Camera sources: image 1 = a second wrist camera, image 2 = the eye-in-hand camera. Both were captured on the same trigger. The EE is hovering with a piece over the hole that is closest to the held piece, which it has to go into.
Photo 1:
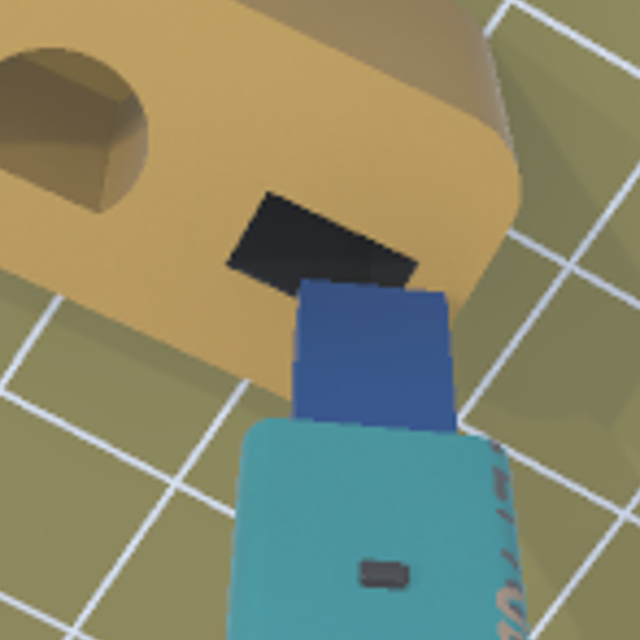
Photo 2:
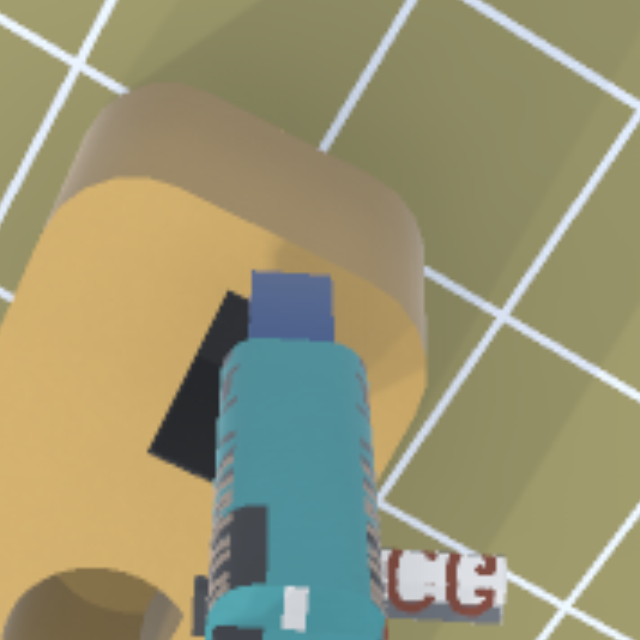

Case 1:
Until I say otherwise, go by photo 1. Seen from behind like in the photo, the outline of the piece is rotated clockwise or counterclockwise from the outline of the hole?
counterclockwise
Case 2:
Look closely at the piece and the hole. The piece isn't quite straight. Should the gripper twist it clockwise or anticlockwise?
clockwise
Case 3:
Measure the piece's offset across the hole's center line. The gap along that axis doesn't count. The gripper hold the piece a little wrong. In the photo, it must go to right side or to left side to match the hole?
Left side
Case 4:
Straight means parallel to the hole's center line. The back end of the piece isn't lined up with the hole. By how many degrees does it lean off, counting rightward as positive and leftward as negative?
-2°
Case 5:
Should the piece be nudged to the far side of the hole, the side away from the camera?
No
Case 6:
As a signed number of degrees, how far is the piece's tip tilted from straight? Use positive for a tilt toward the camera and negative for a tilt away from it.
+3°
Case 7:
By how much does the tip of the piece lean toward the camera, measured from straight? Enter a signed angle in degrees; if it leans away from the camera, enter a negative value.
3°
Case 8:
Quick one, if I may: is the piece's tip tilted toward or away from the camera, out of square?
Toward
